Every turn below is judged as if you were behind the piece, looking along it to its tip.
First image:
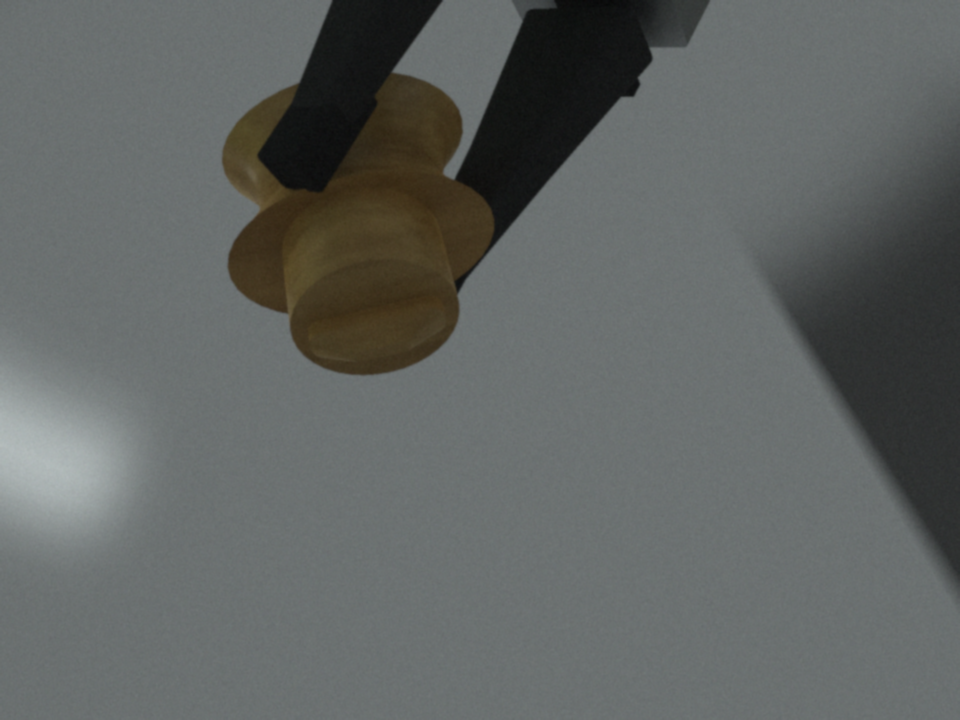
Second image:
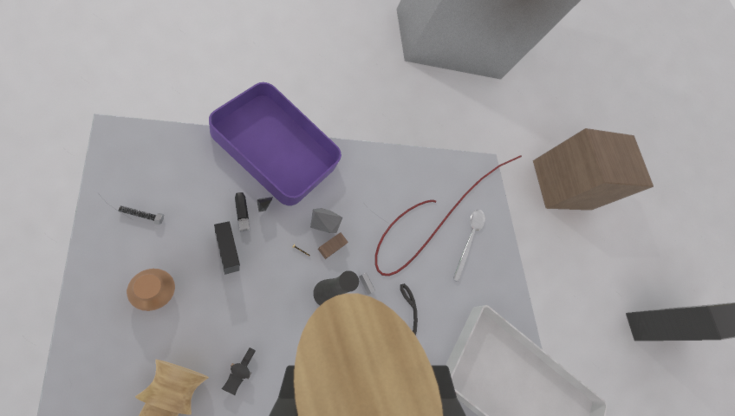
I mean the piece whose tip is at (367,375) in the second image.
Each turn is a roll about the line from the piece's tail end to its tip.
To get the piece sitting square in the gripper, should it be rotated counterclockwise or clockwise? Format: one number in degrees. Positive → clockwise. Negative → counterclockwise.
20

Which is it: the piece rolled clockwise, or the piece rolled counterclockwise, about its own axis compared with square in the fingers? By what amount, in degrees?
Counterclockwise, 20 deg
